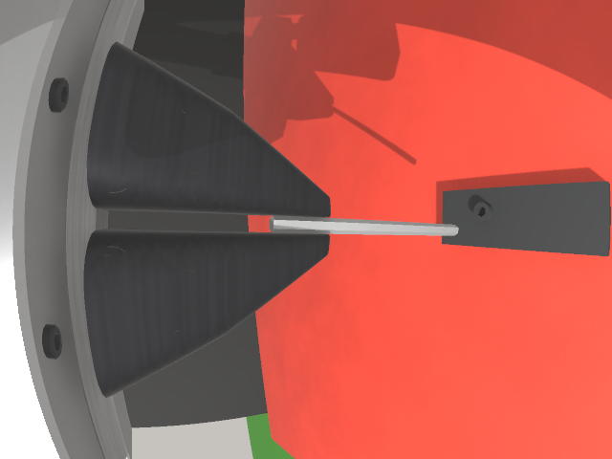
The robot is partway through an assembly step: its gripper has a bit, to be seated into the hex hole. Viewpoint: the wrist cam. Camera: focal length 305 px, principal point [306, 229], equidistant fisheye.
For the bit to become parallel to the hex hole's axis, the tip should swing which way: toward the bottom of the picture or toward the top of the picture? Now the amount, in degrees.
0 degrees
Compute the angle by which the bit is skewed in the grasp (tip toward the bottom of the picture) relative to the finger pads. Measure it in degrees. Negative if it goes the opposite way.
0
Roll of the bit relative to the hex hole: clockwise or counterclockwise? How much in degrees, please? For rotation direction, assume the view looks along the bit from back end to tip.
Unclear from this view: somewhere between 17 degrees clockwise and 15 degrees counterclockwise. I'd look again from closer, or from another side.
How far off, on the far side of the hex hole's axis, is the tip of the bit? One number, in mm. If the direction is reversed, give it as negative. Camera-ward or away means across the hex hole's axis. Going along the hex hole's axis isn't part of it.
-6.2
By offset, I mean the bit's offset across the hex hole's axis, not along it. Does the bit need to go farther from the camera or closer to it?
Farther from the camera, by 6.2 mm.
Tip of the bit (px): [454, 230]
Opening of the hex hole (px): [481, 211]
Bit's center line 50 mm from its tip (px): [325, 225]
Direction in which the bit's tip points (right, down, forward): [0.89, 0.02, 0.45]
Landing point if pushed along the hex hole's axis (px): [492, 231]
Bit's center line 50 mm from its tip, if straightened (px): [325, 226]
